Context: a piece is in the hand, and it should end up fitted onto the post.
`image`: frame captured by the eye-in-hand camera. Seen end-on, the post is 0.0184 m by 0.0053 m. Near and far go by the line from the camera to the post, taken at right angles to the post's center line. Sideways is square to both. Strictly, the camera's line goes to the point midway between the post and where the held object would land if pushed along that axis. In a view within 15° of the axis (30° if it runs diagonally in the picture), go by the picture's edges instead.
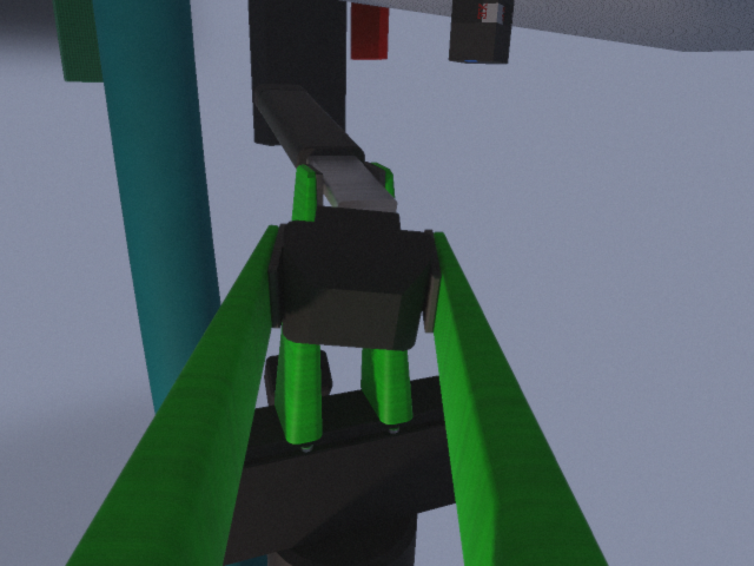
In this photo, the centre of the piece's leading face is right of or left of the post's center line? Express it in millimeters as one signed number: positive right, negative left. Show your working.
Leading end at [356, 223], post at [367, 208]
Gap along the axis ≈ 9.3 mm
Pushed straight on, it lands at [347, 210]
Its miss has a component of 17.6 px left
Scale that way ≈ 3.46 px/mm
Offset = 17.6 / 3.46 = 5.1 mm
Final answer: -5.1
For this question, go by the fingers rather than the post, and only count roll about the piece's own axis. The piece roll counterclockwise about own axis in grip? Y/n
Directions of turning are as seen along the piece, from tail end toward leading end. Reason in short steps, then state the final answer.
Across its leading end, its midline runs from [315, 220] to [397, 227]
Square in the fingers, that would run from [315, 222] to [397, 225]
So it's rolled about 3° clockwise
Final answer: no
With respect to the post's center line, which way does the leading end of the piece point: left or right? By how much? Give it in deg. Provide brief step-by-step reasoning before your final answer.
Leading end at [356, 223]
30 mm back along its center line: [354, 287]
If it were straight, that would be at [396, 279]
The difference has a component of 38.1 px left
At about 4.33 px/mm, that's 38.1 / 4.33 = 8.8 mm
Its tail end leans asin(8.8 / 30) = 17° that way, so its leading end points right
Final answer: 17 degrees right
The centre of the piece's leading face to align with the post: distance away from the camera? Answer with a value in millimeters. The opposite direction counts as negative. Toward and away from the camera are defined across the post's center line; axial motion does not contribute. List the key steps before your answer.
Leading end at [356, 223], post at [367, 208]
Gap along the axis ≈ 9.3 mm
Pushed straight on, it lands at [347, 210]
Its miss has a component of 11.4 px closer to the camera
Scale that way ≈ 3.0 px/mm
Offset = 11.4 / 3.0 = 3.8 mm
Final answer: 3.8
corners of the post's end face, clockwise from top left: [338, 201], [398, 198], [395, 215], [336, 218]
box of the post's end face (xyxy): [336, 198, 398, 218]
